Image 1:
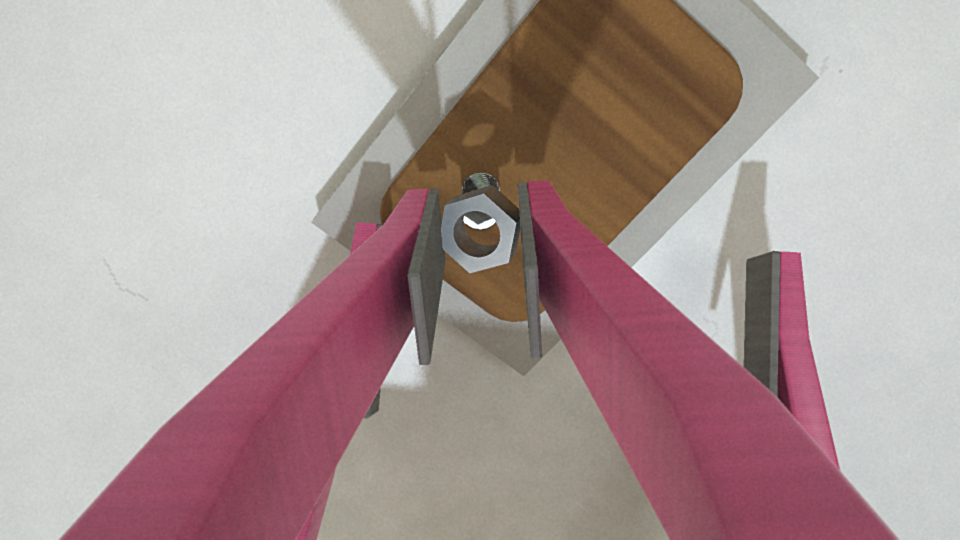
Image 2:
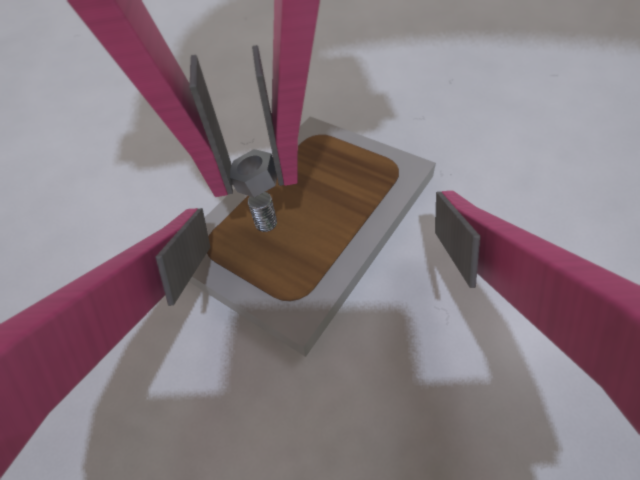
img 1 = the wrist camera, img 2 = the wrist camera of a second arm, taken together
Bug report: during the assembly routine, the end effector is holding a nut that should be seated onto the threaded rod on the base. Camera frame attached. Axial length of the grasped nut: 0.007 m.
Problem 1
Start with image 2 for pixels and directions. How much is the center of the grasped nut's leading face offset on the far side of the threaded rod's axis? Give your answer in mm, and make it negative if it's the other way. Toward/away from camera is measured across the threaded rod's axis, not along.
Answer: 0.1

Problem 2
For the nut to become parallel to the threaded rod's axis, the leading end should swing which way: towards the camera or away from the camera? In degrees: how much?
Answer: 6 deg away

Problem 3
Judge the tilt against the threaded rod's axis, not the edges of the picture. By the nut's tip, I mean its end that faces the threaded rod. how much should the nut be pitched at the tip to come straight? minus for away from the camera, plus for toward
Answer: -6°

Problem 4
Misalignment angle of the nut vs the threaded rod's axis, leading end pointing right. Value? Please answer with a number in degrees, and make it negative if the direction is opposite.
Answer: 12
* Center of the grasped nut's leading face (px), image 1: (485, 223)
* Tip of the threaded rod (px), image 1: (480, 210)
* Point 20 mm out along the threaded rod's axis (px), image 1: (478, 251)
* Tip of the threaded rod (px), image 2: (259, 199)
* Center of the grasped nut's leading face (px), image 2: (258, 181)
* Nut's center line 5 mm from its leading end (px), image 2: (251, 169)
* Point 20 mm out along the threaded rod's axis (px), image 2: (246, 152)
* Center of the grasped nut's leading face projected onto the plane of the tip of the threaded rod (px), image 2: (263, 198)
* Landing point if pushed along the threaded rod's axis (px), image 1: (486, 208)

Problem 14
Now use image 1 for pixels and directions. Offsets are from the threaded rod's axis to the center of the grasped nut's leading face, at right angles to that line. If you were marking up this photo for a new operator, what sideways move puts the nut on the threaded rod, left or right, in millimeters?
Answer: Left, 1.2 mm

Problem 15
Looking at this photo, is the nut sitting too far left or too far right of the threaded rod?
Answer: It's sitting too far right.
